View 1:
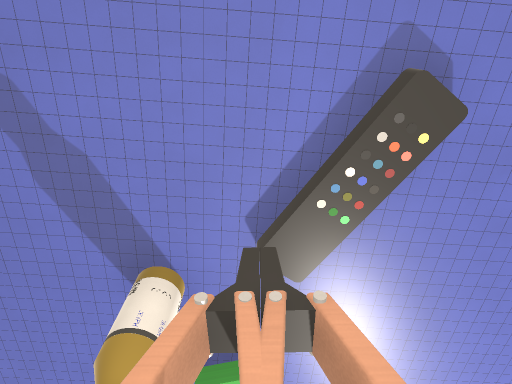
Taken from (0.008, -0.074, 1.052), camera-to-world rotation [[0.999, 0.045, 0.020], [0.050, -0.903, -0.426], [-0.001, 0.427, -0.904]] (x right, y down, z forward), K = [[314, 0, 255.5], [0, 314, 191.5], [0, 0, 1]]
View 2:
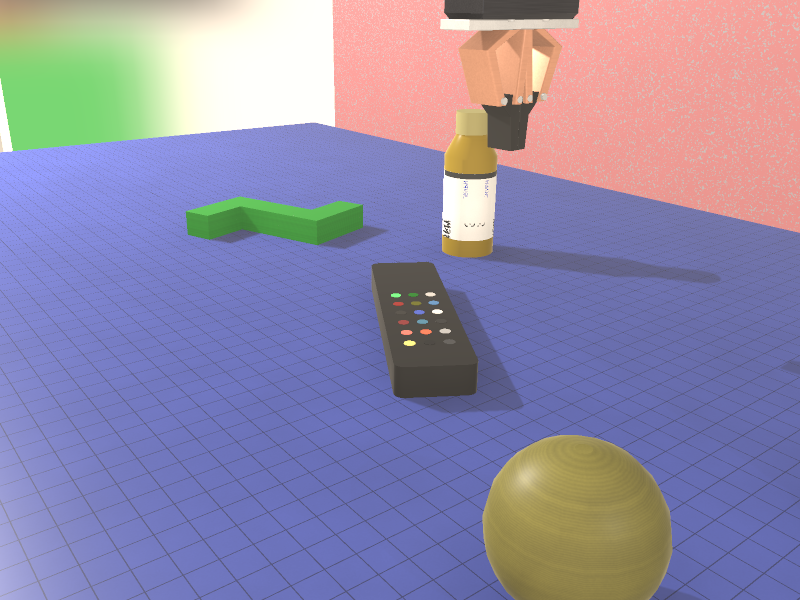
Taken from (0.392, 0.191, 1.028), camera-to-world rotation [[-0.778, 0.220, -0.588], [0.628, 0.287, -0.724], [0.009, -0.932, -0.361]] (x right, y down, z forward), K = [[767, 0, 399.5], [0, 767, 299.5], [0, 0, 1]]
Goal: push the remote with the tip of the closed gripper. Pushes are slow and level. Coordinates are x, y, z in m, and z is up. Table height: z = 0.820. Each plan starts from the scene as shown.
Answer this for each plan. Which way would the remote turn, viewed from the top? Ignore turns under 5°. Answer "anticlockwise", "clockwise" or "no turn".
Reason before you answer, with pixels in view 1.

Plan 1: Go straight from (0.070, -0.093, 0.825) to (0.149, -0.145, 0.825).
Center of mass: (347, 187)
Path: (345, 79) to (438, 156)
Looking along the push, its line passes 0.058 m left of the center of mass.
Pushing on the left turns it clockwise.
Answer: clockwise

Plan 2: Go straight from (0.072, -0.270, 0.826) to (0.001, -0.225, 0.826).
Center of mass: (347, 187)
Path: (315, 283) to (239, 238)
Looking along the push, its line passes 0.089 m left of the center of mass.
Pushing on the left turns it clockwise.
Answer: clockwise
